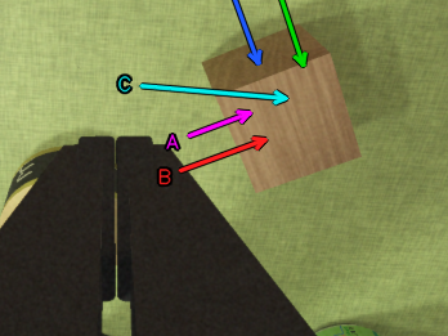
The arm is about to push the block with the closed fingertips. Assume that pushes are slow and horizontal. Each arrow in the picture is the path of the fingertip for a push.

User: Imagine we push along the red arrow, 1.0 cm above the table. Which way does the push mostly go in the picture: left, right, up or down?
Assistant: right

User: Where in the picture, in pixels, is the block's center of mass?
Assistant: (277, 107)

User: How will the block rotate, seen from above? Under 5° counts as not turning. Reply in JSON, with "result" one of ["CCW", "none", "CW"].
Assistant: {"result": "CCW"}
